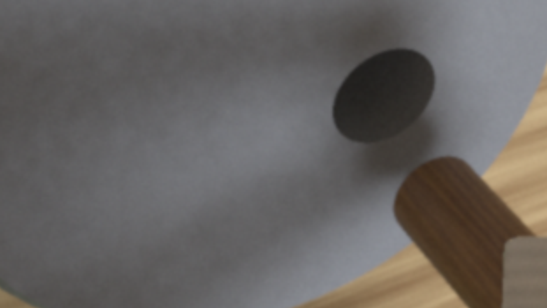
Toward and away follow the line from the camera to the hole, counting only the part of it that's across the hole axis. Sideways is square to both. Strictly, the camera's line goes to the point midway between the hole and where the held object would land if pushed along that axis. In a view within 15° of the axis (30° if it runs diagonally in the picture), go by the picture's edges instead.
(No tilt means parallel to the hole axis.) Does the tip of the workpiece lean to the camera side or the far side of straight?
It leans to the far side, by 5°.
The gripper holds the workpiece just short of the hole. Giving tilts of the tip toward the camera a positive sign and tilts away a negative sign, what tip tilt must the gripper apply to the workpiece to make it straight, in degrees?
+5°
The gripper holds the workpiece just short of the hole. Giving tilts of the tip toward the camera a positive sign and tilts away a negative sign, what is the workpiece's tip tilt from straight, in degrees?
-5°
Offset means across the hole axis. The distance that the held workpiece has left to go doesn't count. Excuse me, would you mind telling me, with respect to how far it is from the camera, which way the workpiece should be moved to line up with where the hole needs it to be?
Nearer the camera
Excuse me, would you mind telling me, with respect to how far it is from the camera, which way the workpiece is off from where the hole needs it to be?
Too far from the camera
